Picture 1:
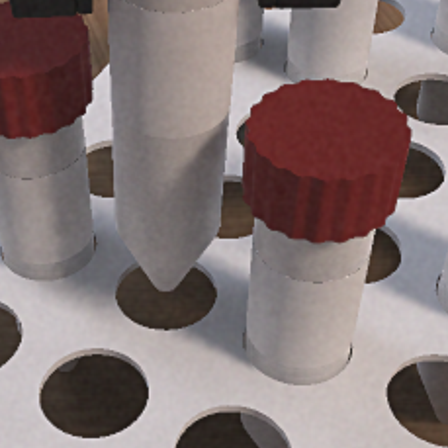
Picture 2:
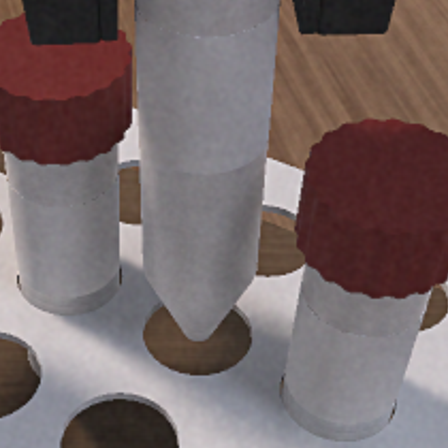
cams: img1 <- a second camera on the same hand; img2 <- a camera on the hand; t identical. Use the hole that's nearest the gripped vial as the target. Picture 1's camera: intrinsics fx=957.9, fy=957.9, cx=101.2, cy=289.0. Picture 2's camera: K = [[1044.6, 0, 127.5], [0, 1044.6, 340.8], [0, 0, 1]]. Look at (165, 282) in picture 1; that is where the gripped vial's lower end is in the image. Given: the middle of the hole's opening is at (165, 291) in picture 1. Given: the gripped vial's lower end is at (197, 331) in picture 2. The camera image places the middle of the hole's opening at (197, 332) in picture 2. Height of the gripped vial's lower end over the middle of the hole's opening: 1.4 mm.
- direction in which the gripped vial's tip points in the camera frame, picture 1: [0.03, 0.66, 0.75]
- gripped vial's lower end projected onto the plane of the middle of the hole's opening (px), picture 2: (197, 336)
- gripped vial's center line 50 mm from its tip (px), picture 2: (204, 89)
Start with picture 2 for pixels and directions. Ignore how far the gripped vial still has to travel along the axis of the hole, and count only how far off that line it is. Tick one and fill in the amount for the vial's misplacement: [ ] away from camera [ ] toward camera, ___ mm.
Toward camera, 1.0 mm
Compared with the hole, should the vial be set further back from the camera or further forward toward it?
Further back
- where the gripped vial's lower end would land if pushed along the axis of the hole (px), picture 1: (165, 287)
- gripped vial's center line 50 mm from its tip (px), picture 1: (171, 60)
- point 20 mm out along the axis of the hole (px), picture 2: (203, 251)
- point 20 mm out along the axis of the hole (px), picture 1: (164, 213)
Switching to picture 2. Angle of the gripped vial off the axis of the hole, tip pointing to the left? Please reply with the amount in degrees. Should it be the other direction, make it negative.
-2
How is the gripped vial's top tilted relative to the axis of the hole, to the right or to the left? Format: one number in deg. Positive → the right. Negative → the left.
-2
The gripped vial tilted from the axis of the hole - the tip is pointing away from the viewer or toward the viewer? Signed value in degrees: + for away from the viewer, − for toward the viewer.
-1
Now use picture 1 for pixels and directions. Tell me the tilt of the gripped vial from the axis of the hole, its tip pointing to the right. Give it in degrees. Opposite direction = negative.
-2
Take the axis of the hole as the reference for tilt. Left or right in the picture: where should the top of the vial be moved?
Left
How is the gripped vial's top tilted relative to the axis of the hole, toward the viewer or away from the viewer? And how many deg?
toward, 1°
